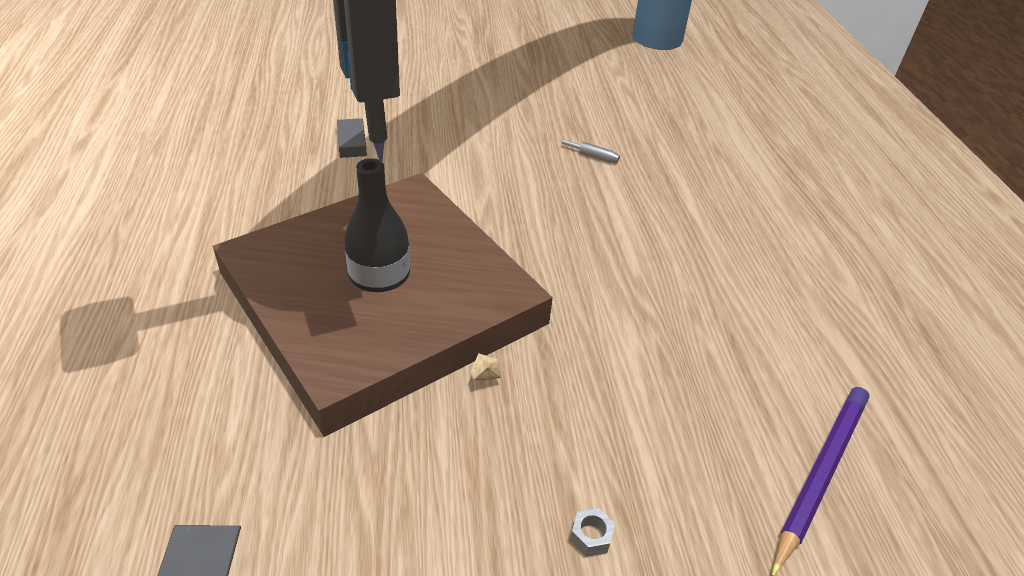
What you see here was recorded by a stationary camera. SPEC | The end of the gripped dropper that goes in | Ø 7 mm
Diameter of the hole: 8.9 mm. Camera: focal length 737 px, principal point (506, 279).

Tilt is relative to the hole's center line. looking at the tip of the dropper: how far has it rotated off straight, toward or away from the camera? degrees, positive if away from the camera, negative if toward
+6°

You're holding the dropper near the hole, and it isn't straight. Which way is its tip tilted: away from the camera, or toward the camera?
away

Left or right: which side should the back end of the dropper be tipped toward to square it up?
Right

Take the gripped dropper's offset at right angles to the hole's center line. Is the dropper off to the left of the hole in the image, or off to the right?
It's off to the right.

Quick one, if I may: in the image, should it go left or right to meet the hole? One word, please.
left

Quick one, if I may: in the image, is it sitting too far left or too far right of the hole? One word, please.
right
